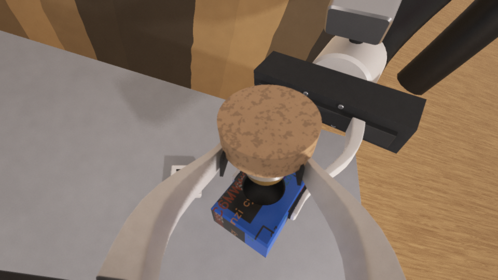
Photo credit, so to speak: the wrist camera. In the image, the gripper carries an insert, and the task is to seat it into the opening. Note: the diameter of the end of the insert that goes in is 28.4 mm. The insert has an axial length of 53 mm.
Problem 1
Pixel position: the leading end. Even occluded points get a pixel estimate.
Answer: (265, 170)
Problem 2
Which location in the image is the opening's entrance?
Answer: (263, 185)
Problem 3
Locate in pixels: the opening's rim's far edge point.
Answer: (265, 168)
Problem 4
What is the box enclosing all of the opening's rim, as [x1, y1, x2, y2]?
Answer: [243, 168, 283, 204]
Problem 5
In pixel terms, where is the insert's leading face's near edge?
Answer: (263, 185)
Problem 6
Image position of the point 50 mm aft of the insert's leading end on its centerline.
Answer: (268, 119)
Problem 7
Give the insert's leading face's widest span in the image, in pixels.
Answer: 35 px
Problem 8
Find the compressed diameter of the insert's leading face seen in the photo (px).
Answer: 29 px
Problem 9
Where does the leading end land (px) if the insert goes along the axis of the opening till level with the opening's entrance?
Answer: (264, 179)
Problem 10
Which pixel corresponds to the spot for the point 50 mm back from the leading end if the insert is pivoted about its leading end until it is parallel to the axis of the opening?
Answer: (271, 117)
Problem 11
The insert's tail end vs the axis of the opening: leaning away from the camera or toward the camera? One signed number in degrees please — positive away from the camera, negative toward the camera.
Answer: -2
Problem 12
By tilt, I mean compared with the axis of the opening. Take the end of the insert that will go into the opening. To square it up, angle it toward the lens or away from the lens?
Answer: Toward the lens
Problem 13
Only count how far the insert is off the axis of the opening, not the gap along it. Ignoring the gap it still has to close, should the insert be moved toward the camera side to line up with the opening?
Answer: Yes
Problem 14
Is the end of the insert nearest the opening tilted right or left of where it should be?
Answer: right
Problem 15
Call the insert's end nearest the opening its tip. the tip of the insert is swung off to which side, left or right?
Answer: right
